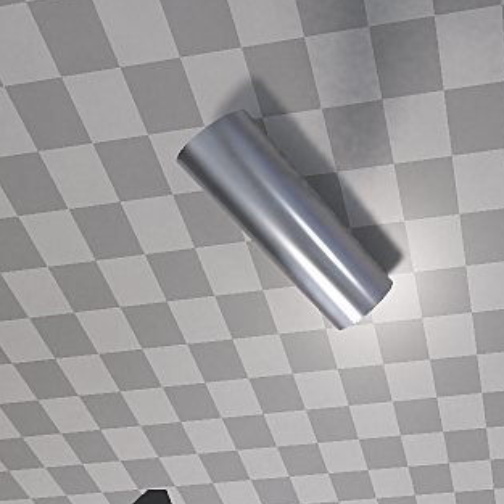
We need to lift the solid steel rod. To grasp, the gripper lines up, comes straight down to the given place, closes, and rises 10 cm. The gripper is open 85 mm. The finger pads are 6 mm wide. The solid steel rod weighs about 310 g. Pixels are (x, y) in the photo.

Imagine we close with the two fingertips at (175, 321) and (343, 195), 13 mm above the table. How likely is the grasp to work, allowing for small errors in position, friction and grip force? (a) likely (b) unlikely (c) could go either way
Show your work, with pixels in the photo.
Way in: clear.
The fingers overlap it by 14 mm from their tips.
Width at the pads: 26 mm
Once gripped, the pads press on it head-on.
Weight: about 310 g
Center of mass: (295, 227), 1 mm horizontally from the middle of where it's gripped
The pads can hold that.
Answer: a
